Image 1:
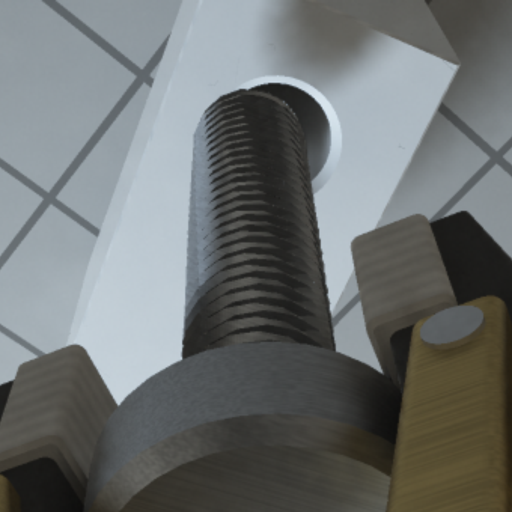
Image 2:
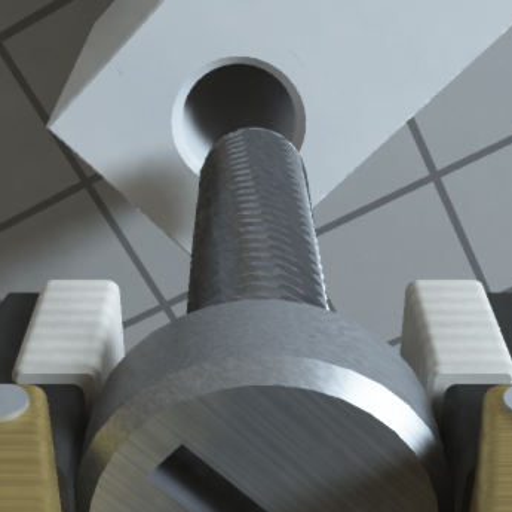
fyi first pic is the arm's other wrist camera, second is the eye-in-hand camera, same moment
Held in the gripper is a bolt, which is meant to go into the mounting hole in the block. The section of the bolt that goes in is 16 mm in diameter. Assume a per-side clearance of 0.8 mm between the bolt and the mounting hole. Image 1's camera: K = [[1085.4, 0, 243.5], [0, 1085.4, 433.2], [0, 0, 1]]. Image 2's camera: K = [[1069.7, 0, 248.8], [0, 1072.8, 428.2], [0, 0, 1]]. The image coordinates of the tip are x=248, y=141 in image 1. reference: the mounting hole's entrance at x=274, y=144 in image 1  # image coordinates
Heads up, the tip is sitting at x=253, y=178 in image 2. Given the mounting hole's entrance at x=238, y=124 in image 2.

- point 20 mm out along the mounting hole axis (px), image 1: x=277, y=194
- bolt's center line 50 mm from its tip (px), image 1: x=257, y=328
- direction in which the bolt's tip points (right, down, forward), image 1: [-0.02, -0.61, 0.79]
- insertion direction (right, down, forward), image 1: [0.00, -0.56, 0.83]
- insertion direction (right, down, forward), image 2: [0.00, -0.56, 0.83]
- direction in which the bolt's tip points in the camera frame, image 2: [-0.01, -0.52, 0.86]
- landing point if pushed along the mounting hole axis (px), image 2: x=253, y=156
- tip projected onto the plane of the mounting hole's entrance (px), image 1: x=248, y=120
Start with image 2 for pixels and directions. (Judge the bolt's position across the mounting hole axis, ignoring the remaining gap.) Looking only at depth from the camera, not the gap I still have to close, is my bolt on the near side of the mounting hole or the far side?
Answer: It's on the far side.
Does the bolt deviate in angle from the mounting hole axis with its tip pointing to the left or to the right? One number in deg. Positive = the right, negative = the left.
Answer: 0
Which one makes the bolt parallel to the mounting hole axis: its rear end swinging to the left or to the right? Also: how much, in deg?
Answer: 0°
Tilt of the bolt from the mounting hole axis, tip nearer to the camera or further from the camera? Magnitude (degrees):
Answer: further, 3°
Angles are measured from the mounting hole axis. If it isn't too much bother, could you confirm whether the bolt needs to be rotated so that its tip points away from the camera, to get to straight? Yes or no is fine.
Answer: No
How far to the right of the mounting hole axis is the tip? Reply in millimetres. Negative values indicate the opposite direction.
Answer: 2.2
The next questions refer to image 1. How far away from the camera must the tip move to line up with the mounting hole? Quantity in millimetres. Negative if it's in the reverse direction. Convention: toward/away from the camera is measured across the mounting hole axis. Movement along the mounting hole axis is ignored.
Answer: 3.8
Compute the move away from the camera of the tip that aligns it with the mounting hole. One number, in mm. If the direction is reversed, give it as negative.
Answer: 3.8
